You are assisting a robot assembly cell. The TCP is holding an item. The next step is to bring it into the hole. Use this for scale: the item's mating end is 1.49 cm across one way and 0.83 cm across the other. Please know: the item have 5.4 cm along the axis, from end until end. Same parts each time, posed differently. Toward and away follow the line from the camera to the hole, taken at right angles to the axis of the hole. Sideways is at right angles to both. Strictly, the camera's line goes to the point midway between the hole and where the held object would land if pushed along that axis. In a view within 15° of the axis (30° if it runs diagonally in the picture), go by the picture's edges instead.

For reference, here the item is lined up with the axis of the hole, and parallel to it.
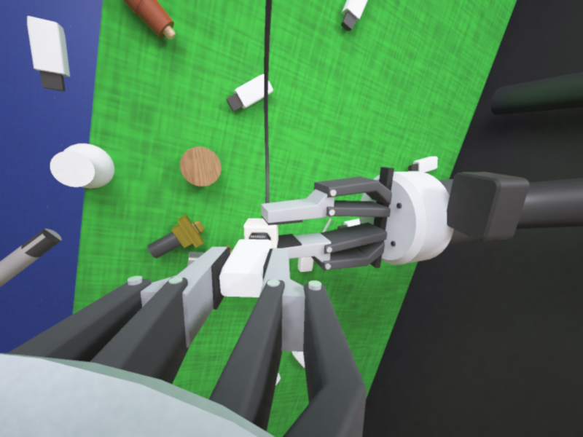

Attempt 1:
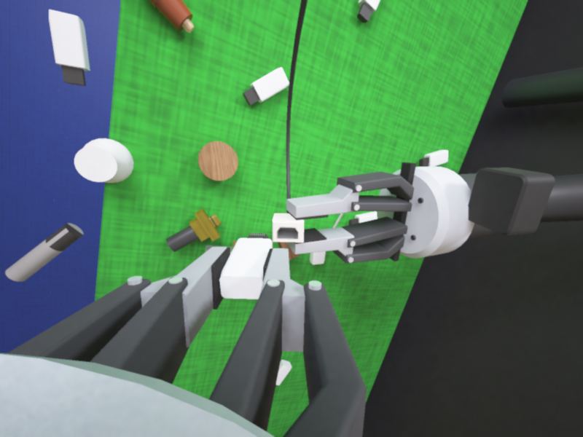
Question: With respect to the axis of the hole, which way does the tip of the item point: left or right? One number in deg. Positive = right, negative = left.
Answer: 0
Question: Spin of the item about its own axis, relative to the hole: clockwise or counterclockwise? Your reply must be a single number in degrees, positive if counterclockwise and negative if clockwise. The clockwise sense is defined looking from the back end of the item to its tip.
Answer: 0
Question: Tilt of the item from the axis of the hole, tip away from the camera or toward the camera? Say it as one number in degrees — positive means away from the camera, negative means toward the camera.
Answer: -2

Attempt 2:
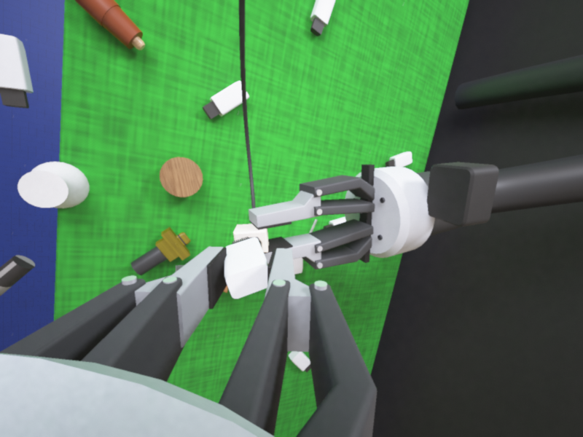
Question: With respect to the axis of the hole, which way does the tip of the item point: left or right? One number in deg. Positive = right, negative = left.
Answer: -10
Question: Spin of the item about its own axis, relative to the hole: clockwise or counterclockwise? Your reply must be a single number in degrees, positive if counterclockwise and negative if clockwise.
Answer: 11
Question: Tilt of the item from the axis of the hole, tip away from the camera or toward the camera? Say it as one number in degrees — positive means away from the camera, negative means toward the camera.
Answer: 6

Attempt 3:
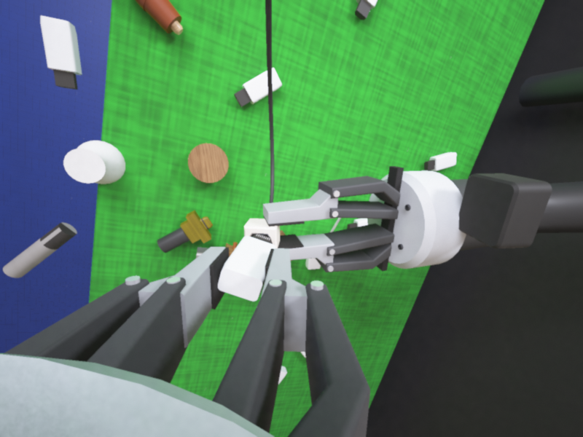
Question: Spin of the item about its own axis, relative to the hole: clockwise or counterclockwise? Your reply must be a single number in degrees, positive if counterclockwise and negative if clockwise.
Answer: -17
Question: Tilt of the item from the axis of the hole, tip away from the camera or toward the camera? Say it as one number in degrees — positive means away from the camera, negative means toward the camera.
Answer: 1

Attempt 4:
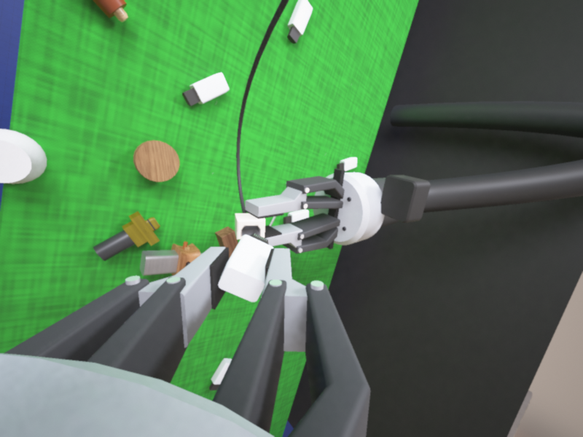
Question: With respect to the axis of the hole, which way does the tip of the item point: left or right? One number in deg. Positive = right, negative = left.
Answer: 17
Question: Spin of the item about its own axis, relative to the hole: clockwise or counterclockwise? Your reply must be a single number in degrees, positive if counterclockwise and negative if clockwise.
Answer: -22
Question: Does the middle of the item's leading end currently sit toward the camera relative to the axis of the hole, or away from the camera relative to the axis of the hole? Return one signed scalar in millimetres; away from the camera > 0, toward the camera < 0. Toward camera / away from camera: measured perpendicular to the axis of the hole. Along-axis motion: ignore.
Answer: -4.7
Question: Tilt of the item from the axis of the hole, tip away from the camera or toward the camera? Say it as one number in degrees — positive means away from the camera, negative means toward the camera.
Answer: 9

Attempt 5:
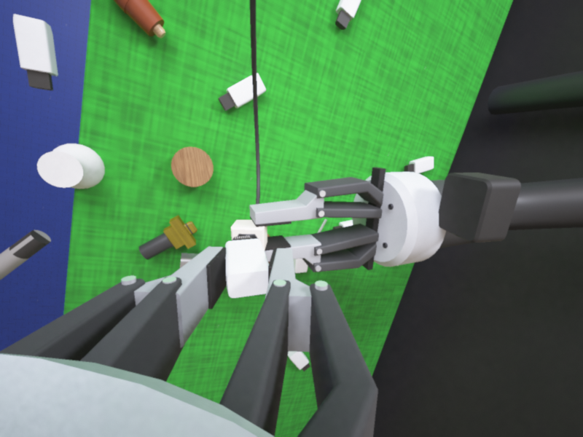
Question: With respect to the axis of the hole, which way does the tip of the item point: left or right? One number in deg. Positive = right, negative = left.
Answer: -14
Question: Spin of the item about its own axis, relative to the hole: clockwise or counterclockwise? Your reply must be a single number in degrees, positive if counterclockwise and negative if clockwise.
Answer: 0

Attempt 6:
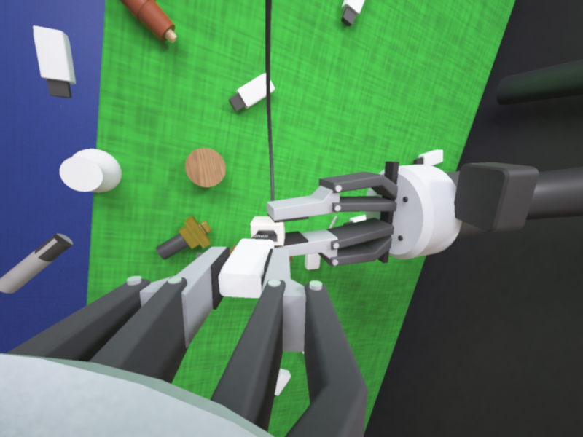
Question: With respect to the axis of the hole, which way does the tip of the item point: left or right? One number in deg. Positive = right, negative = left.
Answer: 2
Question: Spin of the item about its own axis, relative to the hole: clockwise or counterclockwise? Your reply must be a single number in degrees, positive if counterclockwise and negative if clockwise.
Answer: -2
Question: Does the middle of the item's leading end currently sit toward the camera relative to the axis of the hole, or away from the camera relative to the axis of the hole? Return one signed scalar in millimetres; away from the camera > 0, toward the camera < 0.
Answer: 1.6
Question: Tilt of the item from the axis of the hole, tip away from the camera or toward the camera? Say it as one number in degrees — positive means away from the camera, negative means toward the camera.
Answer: -1

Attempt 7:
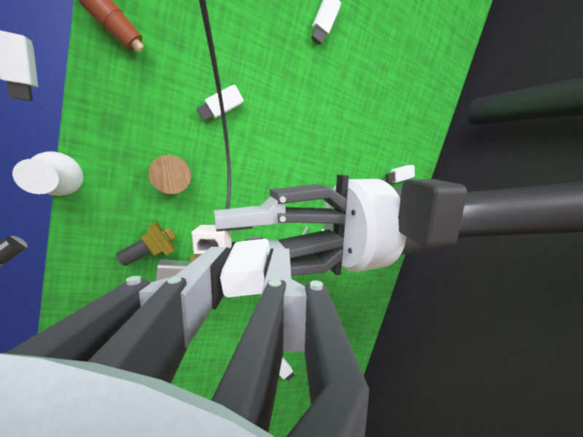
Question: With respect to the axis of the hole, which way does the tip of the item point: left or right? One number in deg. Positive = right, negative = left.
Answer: -4
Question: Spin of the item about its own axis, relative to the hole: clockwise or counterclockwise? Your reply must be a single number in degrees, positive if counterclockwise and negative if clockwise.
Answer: 7
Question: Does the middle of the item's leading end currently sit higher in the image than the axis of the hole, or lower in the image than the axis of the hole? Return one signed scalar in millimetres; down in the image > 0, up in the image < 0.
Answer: -3.1
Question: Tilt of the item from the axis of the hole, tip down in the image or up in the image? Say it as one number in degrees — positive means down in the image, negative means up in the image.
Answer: 0
